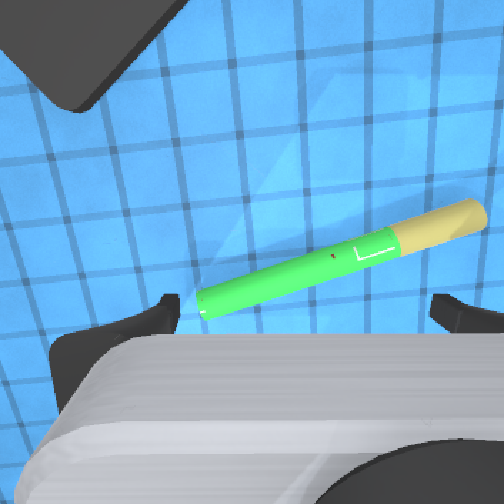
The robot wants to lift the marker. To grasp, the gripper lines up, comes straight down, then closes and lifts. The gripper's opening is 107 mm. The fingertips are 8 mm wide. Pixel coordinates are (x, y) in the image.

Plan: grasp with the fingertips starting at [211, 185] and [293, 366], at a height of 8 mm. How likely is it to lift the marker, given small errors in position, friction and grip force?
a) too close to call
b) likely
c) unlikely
b
